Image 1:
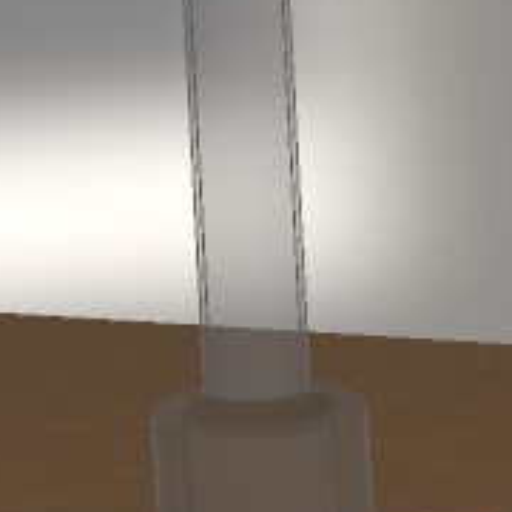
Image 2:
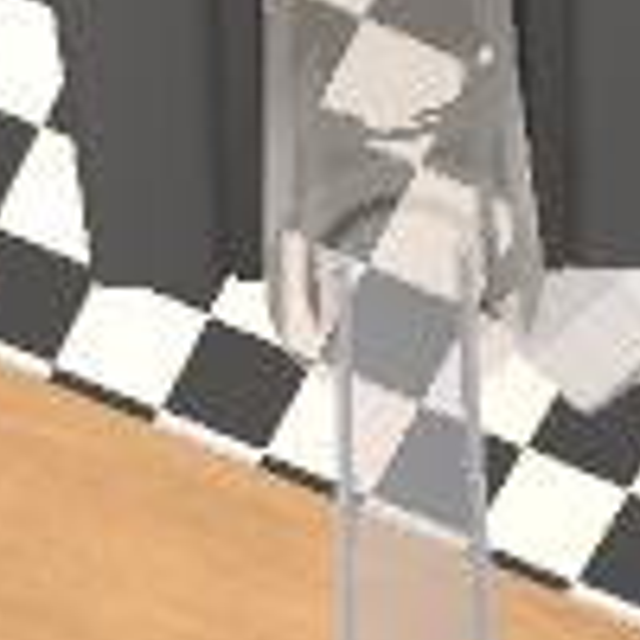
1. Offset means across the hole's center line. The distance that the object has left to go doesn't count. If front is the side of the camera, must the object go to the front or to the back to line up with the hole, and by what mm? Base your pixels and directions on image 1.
To the back, 2 mm.
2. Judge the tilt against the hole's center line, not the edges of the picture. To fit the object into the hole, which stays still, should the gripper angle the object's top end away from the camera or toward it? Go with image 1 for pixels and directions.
Angle the top end 5 degrees toward the camera.
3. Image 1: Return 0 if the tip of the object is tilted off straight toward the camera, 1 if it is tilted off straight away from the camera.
0
